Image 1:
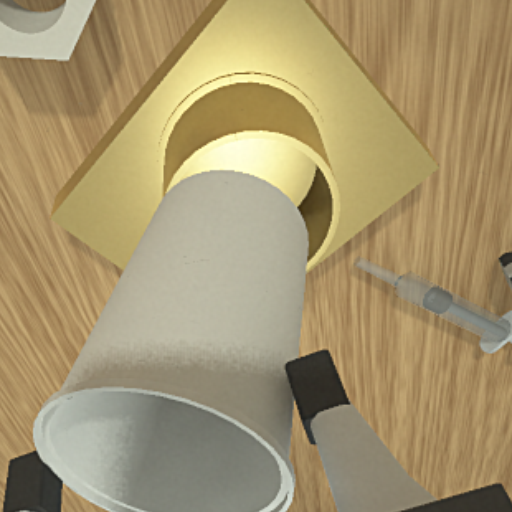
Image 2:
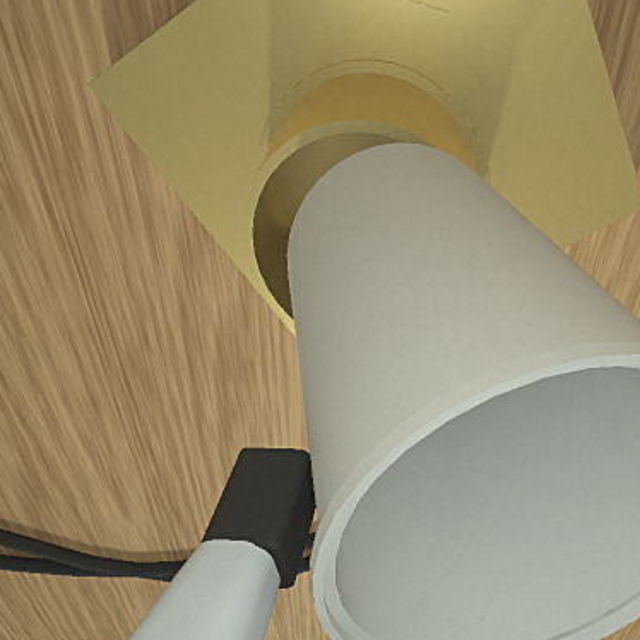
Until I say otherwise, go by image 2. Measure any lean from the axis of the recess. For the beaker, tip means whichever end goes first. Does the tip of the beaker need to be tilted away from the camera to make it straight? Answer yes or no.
no
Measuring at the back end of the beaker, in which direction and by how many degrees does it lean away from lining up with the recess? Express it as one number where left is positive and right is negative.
-14°
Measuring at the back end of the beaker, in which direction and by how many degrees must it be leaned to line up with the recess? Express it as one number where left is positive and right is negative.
+14°
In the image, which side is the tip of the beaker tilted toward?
Left
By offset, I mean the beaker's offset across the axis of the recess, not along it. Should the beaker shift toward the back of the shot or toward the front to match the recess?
Toward the back
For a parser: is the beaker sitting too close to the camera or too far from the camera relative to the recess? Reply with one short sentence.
It is too close to the camera.
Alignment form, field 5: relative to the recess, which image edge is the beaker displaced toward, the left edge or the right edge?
Right edge
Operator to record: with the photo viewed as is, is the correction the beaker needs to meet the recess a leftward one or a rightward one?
Leftward
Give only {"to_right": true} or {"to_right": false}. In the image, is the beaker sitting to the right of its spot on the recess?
{"to_right": true}
